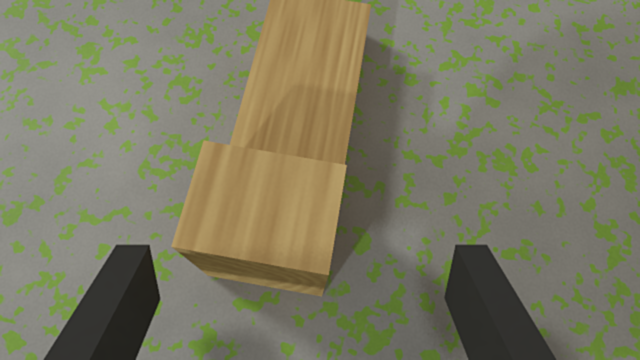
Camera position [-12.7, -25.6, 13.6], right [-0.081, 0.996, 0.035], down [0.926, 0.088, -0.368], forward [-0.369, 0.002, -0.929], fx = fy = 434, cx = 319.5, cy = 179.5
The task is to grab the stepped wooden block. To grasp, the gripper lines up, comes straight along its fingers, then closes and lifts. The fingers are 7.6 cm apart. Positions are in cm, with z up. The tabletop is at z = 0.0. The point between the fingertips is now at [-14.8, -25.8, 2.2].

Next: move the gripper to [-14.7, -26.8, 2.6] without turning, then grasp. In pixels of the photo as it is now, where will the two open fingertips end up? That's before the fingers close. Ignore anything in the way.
[111, 263] and [413, 262]

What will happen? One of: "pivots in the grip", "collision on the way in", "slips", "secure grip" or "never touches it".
secure grip
